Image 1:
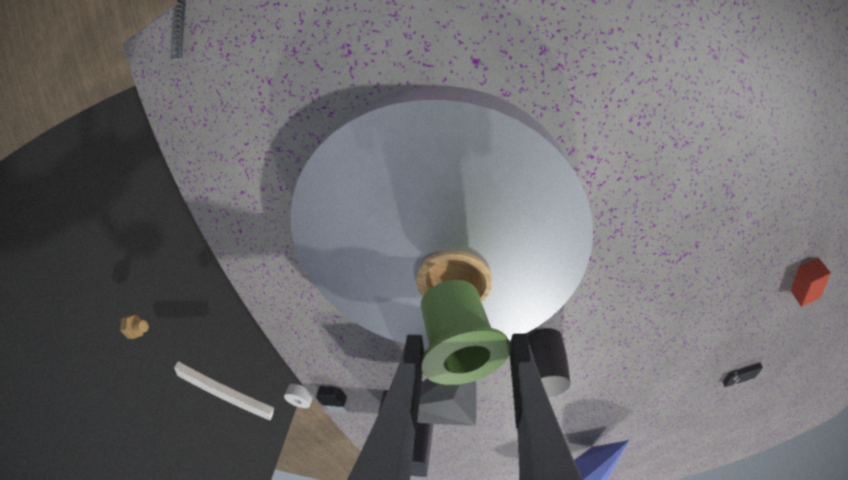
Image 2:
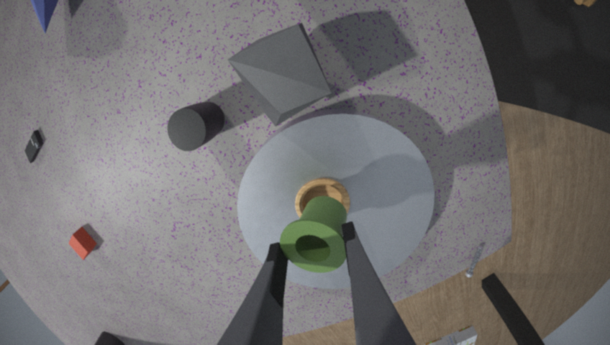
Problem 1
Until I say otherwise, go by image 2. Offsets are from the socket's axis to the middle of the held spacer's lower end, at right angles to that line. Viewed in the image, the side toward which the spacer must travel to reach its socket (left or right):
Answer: Left
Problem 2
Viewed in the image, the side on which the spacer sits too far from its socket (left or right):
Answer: Right
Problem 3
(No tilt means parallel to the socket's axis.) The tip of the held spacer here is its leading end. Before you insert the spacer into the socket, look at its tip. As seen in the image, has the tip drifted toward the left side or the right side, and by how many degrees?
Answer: The right side, 16 degrees
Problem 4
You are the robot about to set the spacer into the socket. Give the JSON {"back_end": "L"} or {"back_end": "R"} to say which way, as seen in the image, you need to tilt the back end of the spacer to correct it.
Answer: {"back_end": "R"}
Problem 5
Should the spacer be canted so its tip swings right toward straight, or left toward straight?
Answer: Left
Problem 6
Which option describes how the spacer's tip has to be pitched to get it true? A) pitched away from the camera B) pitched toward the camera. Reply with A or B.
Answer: A
